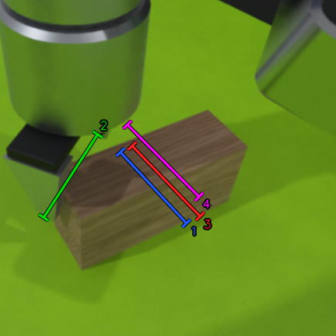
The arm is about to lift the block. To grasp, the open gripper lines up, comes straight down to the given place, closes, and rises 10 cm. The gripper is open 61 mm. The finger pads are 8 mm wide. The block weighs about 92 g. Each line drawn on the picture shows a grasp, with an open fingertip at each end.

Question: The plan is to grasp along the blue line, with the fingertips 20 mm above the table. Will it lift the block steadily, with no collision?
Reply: Yes
